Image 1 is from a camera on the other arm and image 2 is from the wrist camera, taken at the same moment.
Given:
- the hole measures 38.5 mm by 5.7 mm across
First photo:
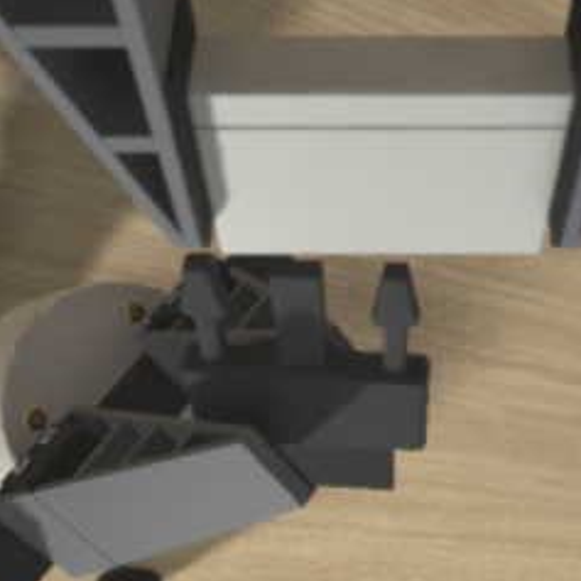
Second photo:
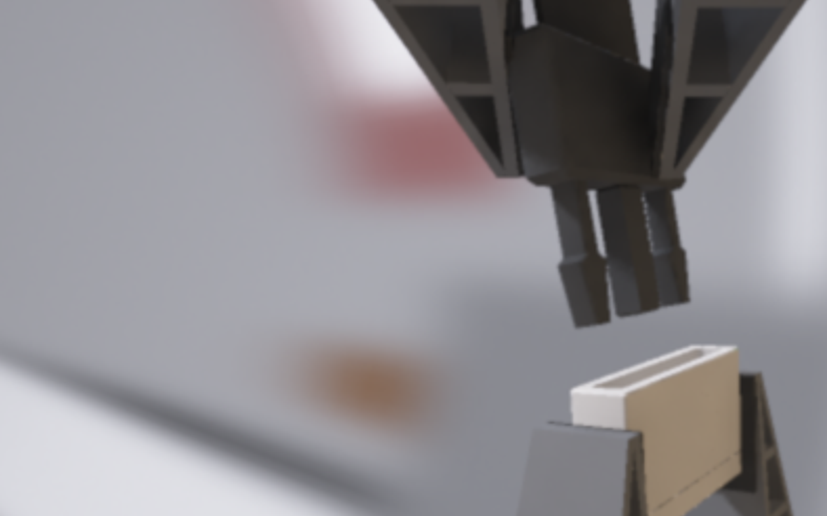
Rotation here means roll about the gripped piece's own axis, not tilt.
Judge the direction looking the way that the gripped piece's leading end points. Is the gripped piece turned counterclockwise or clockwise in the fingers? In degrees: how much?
Clockwise, 29°
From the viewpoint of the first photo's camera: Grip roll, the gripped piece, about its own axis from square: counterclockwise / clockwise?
Counterclockwise
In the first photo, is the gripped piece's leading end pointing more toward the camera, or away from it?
Toward
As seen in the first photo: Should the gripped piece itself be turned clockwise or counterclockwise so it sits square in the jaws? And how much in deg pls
Clockwise, 29°
